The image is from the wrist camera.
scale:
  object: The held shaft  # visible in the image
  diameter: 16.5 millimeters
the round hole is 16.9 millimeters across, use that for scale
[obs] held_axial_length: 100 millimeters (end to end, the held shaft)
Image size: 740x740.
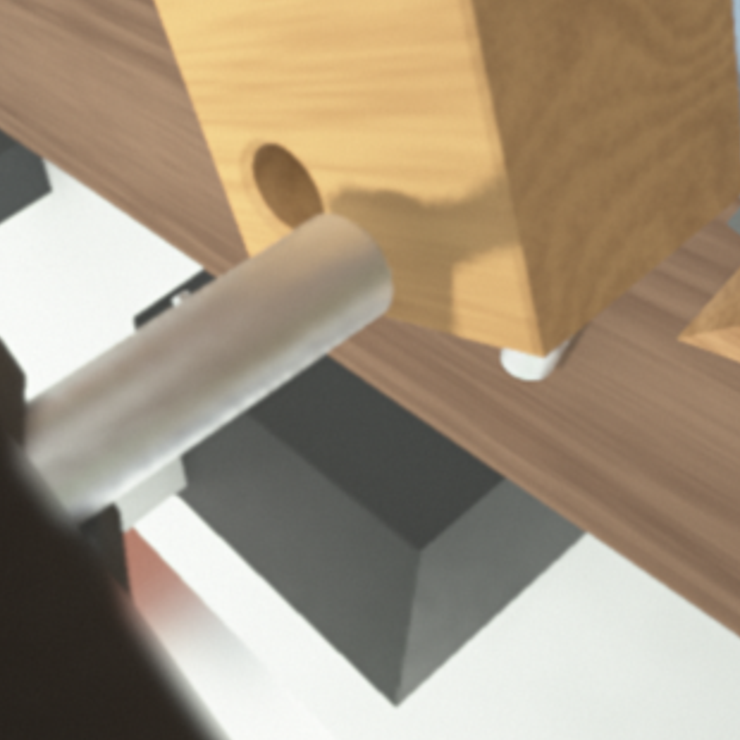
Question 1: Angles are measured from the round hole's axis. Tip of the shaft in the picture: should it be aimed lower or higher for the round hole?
higher

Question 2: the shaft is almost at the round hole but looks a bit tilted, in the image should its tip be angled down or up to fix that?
its tip should be angled up.

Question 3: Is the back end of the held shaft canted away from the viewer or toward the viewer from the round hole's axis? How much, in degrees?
1° toward

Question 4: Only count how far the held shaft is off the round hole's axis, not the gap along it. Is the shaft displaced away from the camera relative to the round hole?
No

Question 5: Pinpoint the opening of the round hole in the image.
[280, 193]

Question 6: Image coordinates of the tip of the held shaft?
[354, 260]

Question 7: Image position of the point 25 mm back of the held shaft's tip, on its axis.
[218, 351]

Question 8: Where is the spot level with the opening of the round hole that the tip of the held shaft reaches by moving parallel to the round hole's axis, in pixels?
[402, 226]

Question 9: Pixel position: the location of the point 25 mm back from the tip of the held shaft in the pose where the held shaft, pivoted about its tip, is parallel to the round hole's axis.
[221, 358]
